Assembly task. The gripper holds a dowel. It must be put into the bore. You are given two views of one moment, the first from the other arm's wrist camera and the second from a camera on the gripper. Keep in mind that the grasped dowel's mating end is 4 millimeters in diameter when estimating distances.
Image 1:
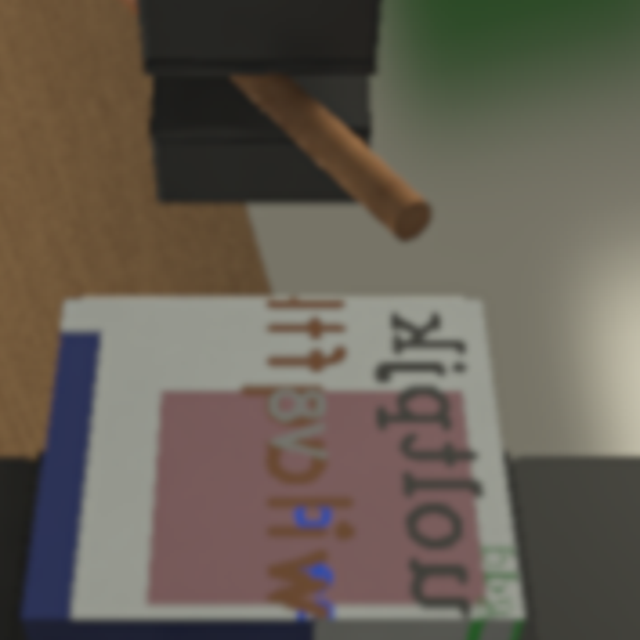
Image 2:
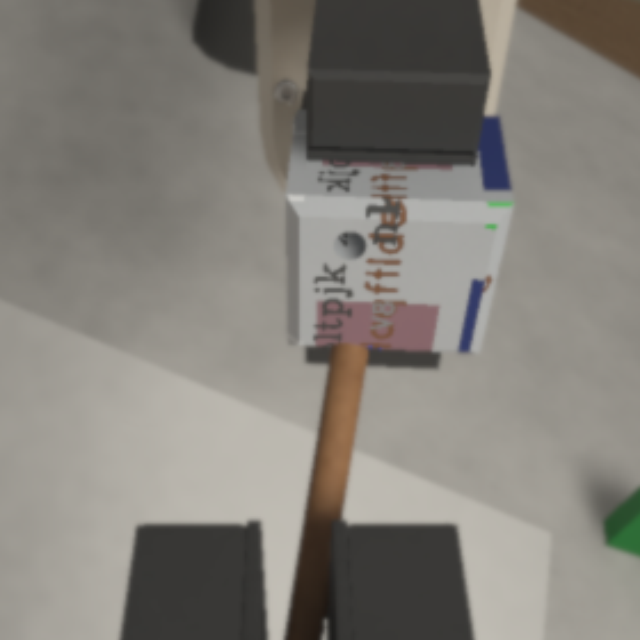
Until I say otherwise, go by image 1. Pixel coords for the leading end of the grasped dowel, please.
(412, 221)

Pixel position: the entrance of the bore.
(363, 473)

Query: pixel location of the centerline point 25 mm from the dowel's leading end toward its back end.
(270, 88)

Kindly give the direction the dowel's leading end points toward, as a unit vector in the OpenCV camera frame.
[0.49, 0.61, -0.62]

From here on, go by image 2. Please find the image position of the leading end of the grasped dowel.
(349, 349)

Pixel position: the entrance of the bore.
(349, 246)

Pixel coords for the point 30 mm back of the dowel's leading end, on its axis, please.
(304, 629)

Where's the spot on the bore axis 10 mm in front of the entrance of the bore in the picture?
(347, 294)

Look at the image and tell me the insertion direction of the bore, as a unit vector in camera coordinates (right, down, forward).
[0.07, -0.79, 0.61]

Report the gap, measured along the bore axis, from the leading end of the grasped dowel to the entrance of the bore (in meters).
0.0263 m

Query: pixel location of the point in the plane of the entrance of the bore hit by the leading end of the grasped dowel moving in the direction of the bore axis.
(355, 209)

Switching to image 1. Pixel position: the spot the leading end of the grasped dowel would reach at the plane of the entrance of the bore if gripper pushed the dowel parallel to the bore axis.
(436, 469)

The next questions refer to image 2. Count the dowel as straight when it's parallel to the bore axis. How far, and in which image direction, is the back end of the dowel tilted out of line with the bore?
6° to the left

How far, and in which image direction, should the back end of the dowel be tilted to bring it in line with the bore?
6° to the right

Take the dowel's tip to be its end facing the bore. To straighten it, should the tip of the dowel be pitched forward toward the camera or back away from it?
The tip should be pitched back away from the camera.

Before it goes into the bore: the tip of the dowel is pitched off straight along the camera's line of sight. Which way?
Toward the lens

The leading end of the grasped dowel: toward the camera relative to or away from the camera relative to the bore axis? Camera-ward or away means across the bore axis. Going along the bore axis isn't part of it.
toward

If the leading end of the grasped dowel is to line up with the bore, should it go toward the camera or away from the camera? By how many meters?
away, 0.0054 m

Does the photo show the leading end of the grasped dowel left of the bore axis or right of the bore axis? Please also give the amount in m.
right, 0.0005 m

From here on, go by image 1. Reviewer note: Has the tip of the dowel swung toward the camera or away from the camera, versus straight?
The tip has swung 3° toward the camera.

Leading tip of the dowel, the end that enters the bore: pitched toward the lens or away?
Toward the lens
